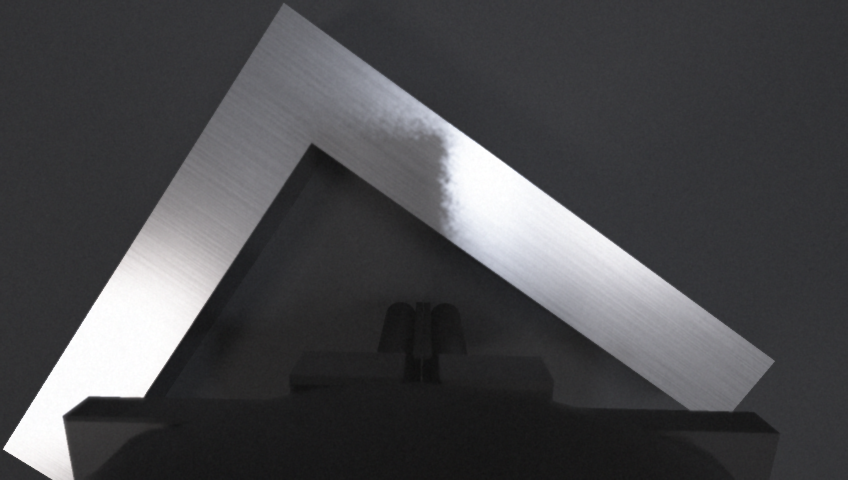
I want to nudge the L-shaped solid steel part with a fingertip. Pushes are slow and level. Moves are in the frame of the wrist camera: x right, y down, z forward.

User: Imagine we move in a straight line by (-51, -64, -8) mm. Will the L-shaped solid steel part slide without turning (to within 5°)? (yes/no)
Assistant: yes
